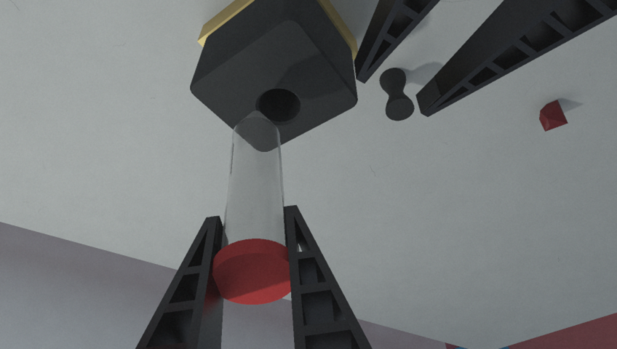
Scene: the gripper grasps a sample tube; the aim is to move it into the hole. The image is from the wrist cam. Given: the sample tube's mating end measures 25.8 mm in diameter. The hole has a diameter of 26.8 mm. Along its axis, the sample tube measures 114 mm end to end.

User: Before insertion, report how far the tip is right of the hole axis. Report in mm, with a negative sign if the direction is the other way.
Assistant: -13.4
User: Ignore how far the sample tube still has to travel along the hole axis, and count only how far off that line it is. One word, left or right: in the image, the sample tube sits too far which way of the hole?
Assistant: left
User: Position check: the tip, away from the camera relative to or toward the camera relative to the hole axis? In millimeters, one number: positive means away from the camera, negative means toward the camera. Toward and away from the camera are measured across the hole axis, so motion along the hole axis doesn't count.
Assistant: -5.6
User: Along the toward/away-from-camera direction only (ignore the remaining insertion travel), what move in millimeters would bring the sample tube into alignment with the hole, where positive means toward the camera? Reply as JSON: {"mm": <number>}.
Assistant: {"mm": -5.6}
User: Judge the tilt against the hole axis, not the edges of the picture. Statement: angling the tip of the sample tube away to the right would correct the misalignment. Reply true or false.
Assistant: true
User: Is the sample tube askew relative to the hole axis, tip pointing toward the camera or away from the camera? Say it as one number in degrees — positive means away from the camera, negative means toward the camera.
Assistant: 10
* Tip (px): (256, 115)
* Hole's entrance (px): (279, 107)
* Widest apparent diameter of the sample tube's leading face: 11 px
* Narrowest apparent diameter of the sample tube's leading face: 9 px
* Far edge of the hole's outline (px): (277, 123)
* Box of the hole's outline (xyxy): [258, 90, 300, 123]
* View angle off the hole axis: 39 degrees
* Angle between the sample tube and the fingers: 0 degrees
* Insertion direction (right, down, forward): [0.01, -0.75, 0.67]
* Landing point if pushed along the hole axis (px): (258, 97)
